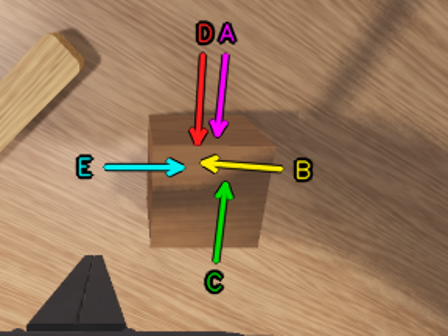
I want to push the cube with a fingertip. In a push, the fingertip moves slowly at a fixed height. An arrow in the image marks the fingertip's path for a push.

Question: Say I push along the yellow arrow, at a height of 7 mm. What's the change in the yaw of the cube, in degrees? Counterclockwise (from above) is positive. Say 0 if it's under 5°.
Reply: 0
